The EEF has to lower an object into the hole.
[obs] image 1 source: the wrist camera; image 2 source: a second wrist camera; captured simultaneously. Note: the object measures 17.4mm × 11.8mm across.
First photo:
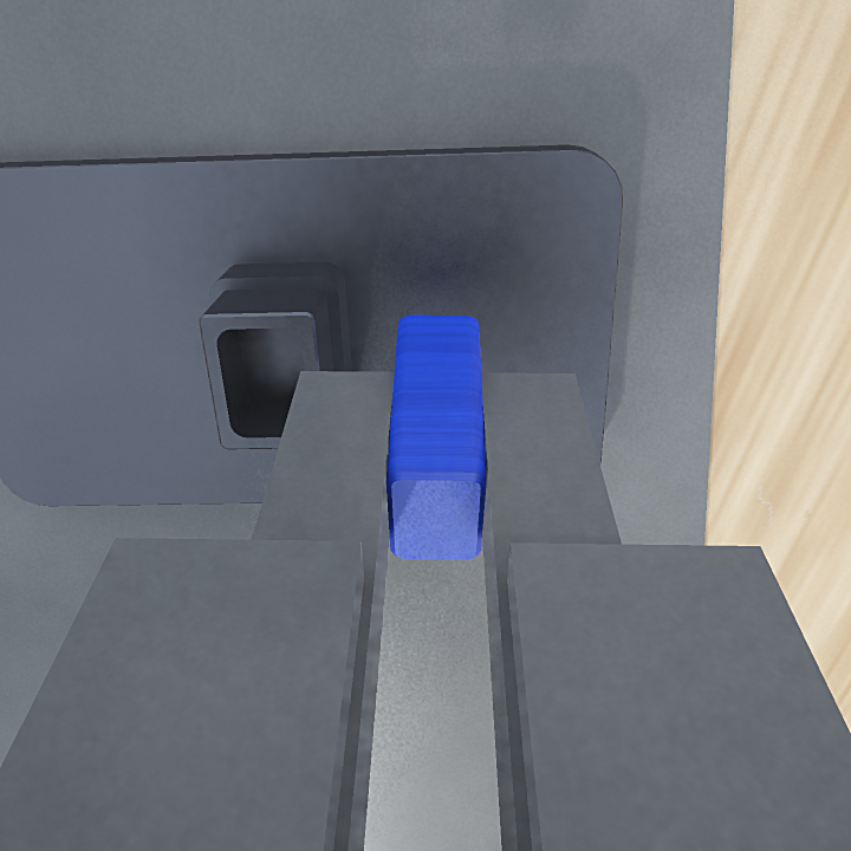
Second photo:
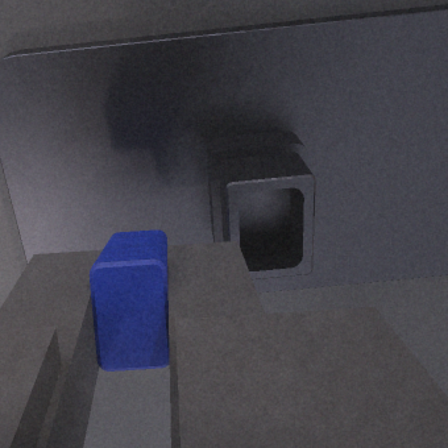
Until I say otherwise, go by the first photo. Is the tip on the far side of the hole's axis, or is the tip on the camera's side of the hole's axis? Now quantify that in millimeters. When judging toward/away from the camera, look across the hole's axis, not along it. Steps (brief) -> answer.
The first photo: tip at (438, 358), hole at (264, 384)
The second photo: tip at (141, 271), hole at (271, 231)
Let g be the gap along the axis, d the offset away from the first photo's camera, and s the offset to the right in the first photo
s ≈ 24.5 mm
In the first photo it looks -15.7 mm out along the axis: 0.45 g + 0.87 d - 0.2 s = -15.7
In the second photo it looks -2.3 mm out along the axis: 0.5 g - 0.68 d - 0.54 s = -2.3
Solving: g = 2.9 mm, d = -13.9 mm
Answer: camera's side, 13.9 mm
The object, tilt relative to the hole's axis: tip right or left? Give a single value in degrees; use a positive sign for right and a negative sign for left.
-6
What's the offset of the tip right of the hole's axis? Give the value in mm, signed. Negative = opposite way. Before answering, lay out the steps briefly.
Tip at (438, 358), hole at (264, 384)
Gap along the axis ≈ 2.8 mm
Pushed straight in, it lands at (438, 351)
Its miss has a component of 157.0 px right
Scale that way ≈ 6.4 px/mm
Offset = 157.0 / 6.4 = 24.5 mm
Answer: +24.5
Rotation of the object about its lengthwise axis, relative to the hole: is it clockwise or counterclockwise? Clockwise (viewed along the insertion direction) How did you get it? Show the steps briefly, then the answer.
Across its tip, its midline runs from (403, 358) to (472, 358)
Matched to the hole, that would run from (403, 359) to (472, 358)
So it's rolled about 2° clockwise
Answer: clockwise
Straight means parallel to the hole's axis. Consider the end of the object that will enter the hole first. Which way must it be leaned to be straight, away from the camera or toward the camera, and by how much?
Away from the camera, 18°
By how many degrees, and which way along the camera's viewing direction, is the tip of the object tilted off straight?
18° toward the camera
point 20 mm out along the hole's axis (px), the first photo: (233, 444)
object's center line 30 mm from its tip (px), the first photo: (435, 516)
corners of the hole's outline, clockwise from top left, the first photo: (214, 329), (299, 327), (312, 436), (232, 438)
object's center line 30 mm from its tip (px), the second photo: (131, 315)
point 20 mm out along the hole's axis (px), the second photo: (293, 284)
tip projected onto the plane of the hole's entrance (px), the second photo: (141, 264)
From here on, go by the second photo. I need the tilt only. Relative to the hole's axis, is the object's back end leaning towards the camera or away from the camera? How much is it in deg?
towards, 19°
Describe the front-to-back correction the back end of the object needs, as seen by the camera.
Leaning away from the camera
